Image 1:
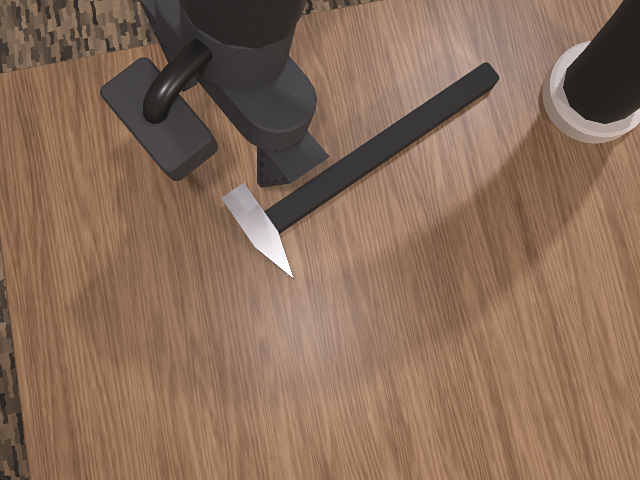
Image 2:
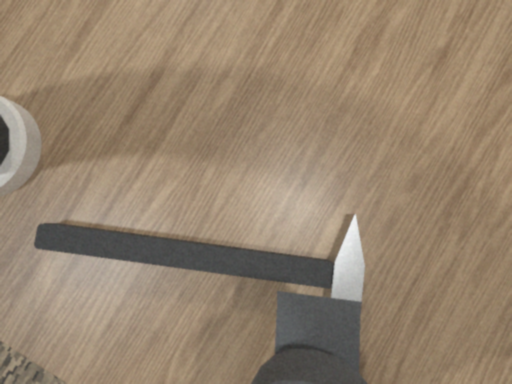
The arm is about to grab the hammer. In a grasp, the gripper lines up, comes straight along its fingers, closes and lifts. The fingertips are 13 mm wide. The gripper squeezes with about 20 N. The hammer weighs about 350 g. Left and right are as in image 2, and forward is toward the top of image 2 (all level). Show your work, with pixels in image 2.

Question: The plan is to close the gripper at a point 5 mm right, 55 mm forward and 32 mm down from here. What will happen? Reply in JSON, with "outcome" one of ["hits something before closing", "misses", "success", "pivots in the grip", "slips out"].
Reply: Open fingertips: [313, 362] and [319, 233]
Their height above the table: 26 mm
Way in: clear.
Between the pads: nothing. They close 7 mm short of it.
Answer: {"outcome": "misses"}
